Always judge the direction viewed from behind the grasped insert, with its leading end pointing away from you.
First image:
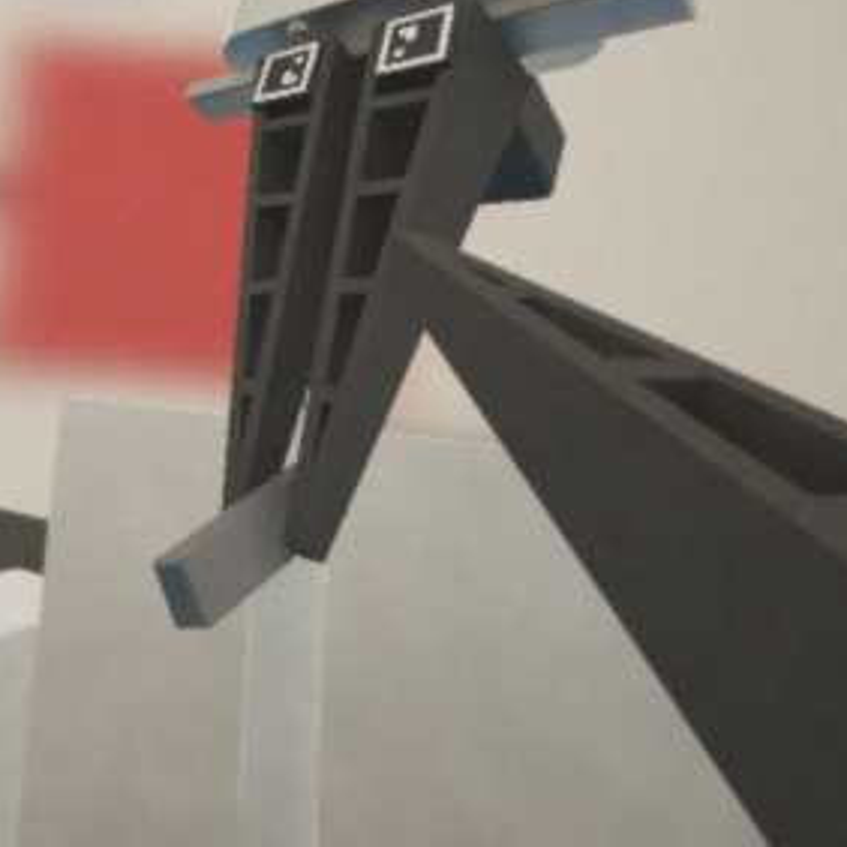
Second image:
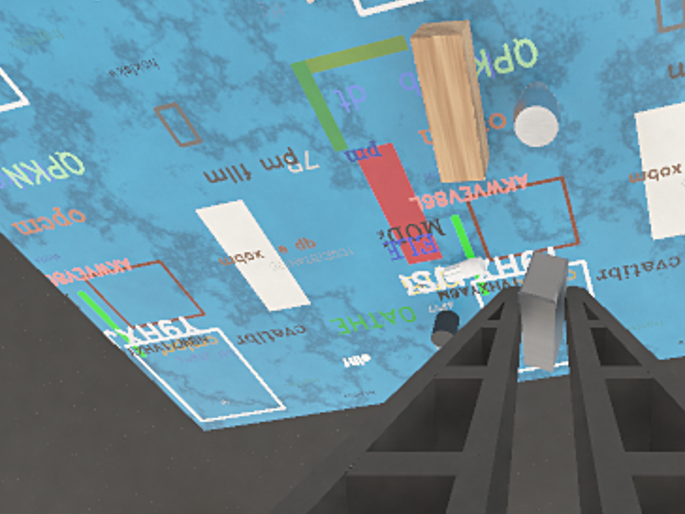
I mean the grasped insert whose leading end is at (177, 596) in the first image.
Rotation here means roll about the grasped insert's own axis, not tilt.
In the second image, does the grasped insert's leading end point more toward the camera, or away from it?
Away
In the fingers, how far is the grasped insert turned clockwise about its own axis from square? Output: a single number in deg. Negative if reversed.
16
